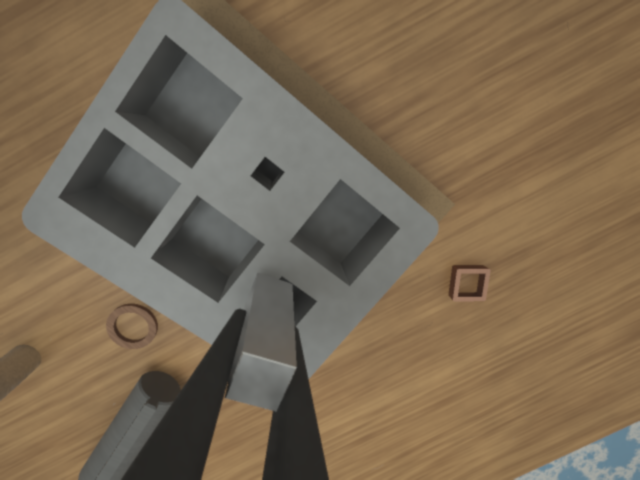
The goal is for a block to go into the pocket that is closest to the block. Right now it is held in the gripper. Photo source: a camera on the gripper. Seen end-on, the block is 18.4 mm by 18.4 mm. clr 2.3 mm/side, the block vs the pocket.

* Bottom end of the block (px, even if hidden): [268, 293]
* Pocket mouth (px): [286, 305]
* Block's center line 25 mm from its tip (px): [266, 317]
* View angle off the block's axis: 24.6°
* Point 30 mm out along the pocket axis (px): [285, 335]
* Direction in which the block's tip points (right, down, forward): [-0.09, -0.28, 0.96]
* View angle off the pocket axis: 25.7°
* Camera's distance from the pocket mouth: 19.8 cm
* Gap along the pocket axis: 1.3 mm
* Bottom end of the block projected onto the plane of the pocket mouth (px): [268, 292]

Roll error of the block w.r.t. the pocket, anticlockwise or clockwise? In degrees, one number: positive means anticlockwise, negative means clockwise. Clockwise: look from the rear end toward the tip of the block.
17.3

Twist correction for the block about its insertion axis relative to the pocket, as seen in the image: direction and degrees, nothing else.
clockwise 17.3°

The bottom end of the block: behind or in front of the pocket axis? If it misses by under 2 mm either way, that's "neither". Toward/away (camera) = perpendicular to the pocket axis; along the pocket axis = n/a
In front
